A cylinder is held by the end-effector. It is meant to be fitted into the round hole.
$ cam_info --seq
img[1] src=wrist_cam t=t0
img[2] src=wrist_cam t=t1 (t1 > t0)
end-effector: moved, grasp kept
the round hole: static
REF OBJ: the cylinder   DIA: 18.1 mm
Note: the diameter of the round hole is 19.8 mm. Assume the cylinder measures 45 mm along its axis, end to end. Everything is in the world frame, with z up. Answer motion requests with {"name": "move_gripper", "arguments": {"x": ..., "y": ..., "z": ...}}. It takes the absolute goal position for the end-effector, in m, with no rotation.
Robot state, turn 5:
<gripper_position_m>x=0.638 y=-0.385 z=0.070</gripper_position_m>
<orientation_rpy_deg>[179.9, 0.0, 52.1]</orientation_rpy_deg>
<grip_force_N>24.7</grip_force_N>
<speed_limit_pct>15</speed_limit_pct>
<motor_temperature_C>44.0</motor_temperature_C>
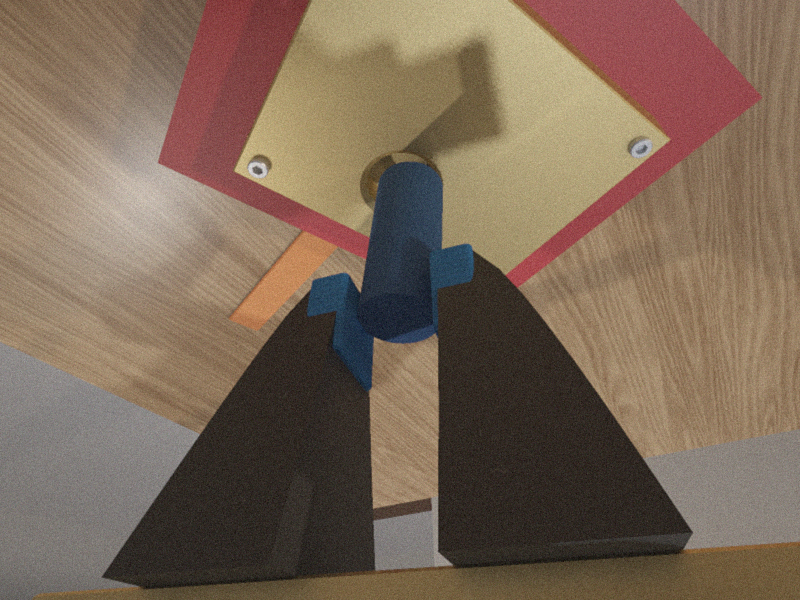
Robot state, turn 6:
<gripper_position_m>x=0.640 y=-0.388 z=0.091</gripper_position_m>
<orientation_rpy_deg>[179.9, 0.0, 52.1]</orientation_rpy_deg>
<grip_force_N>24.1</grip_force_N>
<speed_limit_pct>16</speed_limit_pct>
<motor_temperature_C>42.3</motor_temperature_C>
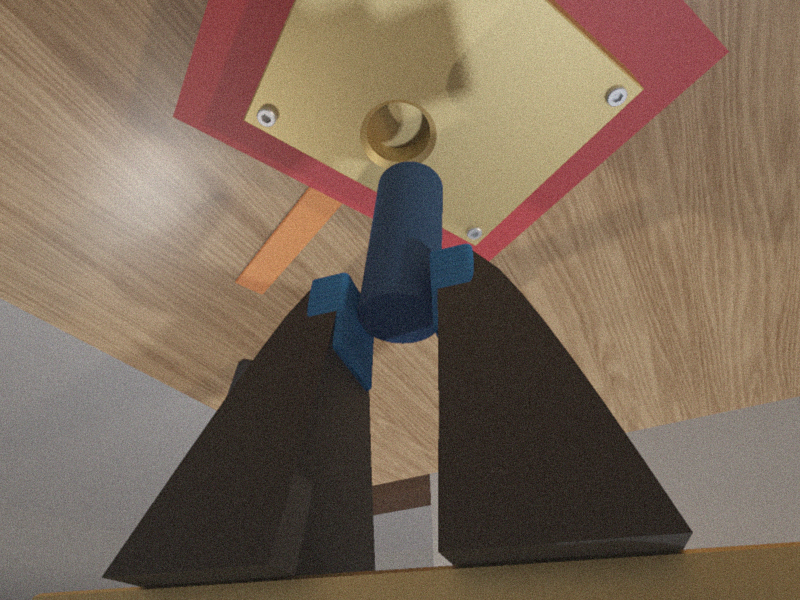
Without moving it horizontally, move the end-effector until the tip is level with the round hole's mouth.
{"name": "move_gripper", "arguments": {"x": 0.640, "y": -0.388, "z": 0.067}}

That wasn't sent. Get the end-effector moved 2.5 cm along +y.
{"name": "move_gripper", "arguments": {"x": 0.640, "y": -0.363, "z": 0.091}}
